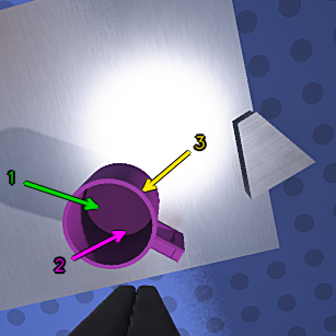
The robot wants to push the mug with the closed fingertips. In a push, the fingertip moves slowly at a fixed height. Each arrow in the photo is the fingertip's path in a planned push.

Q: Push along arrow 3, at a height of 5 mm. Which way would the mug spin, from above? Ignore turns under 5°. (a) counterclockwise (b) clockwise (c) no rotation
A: c
